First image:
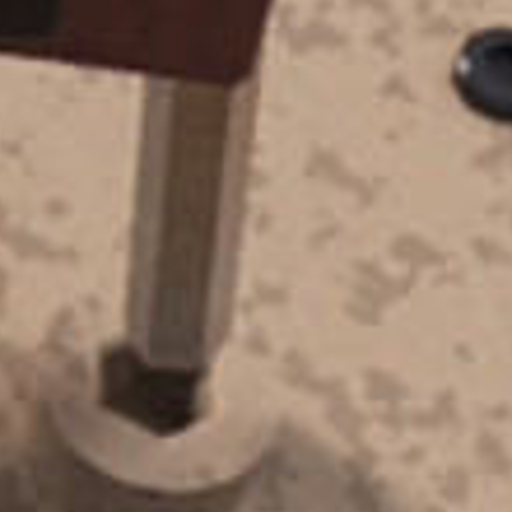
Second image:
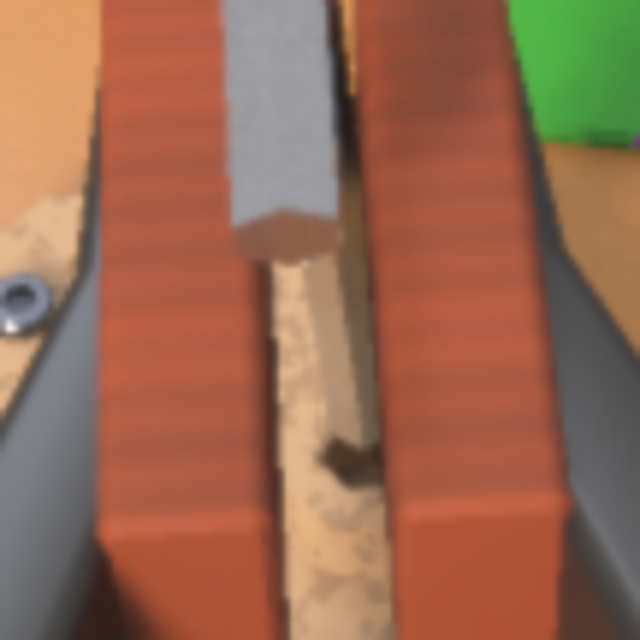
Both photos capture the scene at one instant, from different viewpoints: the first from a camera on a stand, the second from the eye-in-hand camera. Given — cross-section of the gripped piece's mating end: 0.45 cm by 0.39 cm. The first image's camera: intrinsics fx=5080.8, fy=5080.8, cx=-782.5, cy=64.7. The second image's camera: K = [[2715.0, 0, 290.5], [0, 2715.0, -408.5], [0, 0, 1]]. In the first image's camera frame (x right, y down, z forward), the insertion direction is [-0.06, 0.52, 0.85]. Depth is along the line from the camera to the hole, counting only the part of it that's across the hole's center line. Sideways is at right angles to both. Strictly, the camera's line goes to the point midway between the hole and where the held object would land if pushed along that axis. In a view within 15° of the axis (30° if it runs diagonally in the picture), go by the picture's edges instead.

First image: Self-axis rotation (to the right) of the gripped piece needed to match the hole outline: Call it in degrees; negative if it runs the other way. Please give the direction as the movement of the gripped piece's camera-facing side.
-22
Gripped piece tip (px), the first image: [176, 333]
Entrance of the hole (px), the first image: [161, 380]
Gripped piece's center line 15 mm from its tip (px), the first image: [198, 123]
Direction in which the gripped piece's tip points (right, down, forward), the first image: [0.09, 0.60, 0.80]
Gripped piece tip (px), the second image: [361, 415]
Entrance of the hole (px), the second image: [363, 450]
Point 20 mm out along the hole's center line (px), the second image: [361, 244]
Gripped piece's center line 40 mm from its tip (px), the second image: [308, 61]
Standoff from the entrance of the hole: 4 mm
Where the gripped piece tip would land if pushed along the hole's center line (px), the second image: [362, 453]
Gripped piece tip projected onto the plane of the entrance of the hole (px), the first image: [155, 377]
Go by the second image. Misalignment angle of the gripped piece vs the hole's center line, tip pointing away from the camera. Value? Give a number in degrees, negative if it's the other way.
10
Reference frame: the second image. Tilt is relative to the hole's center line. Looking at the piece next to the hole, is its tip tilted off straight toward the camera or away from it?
Its tip is tilted off away from the camera.
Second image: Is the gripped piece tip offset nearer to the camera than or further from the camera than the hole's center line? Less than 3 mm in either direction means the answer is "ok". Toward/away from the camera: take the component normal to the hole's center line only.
ok
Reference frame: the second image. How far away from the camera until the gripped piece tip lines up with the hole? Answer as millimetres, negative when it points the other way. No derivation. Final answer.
0
